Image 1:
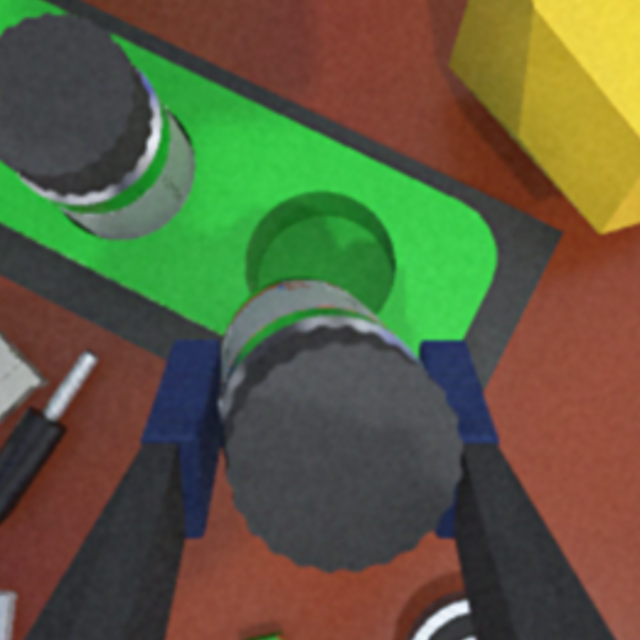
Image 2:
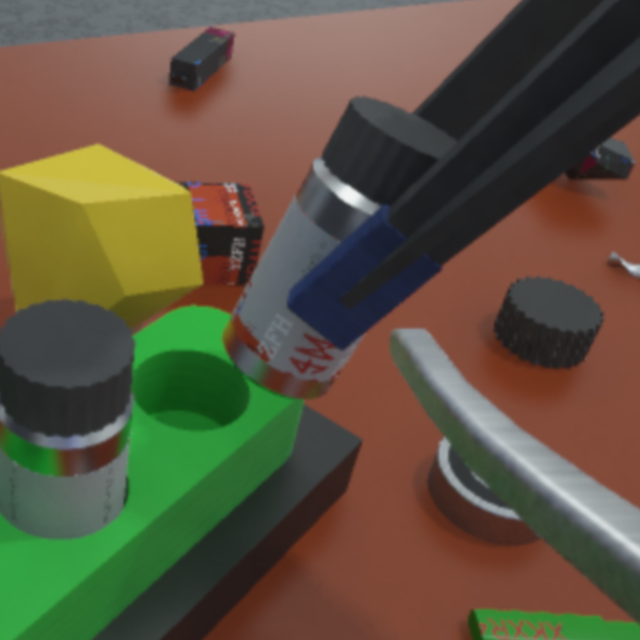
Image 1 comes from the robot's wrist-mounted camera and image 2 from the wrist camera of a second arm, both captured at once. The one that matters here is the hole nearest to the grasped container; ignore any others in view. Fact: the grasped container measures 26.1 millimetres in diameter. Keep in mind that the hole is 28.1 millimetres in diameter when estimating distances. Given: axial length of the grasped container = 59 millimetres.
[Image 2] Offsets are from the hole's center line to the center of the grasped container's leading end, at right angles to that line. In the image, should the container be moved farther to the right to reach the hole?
No
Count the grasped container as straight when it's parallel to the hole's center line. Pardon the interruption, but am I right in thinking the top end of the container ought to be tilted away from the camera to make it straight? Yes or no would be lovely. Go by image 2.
No
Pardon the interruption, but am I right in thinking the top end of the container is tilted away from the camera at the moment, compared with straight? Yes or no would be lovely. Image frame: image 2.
Yes
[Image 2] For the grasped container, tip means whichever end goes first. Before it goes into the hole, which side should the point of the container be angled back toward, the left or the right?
It should be angled back toward the right.
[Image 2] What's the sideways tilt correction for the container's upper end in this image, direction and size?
Left, 15.8°
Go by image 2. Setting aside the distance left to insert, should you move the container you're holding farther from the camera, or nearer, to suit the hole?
Farther
